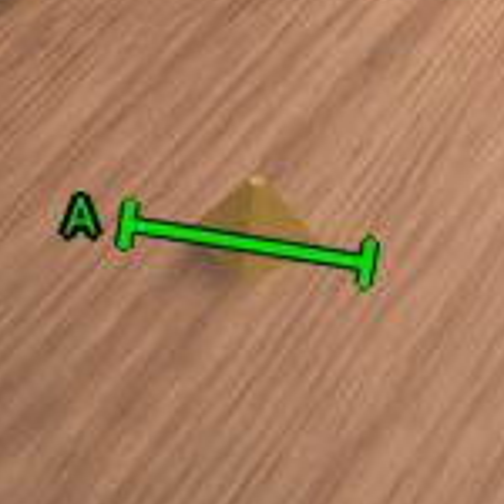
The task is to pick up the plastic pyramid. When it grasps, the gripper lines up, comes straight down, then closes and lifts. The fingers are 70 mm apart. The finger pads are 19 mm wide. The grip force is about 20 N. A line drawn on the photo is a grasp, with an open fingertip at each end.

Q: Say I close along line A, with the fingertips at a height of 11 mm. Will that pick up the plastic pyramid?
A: No.
